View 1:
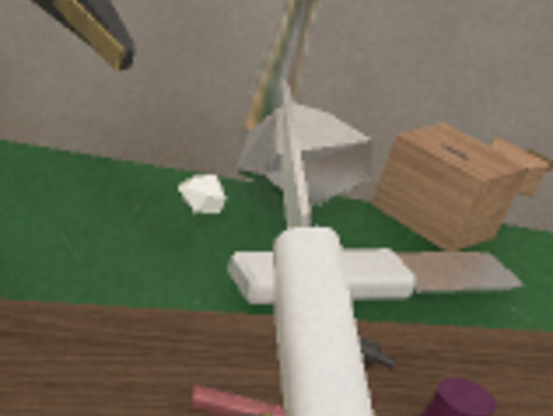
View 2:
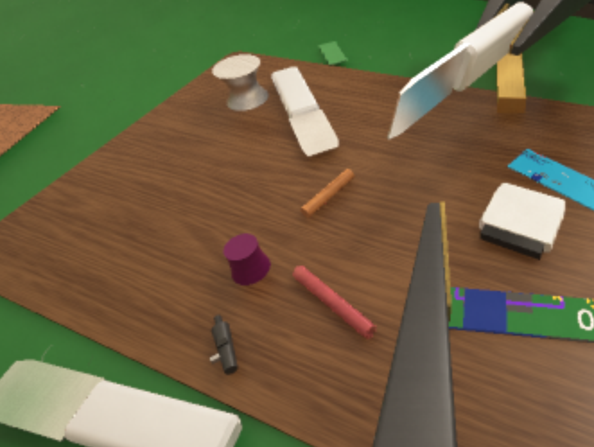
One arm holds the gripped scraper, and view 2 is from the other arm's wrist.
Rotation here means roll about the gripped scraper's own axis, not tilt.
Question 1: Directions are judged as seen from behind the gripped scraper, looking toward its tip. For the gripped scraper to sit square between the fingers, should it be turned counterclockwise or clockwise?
Clockwise

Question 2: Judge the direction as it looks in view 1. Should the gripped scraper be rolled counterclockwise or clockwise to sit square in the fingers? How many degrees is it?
9° clockwise
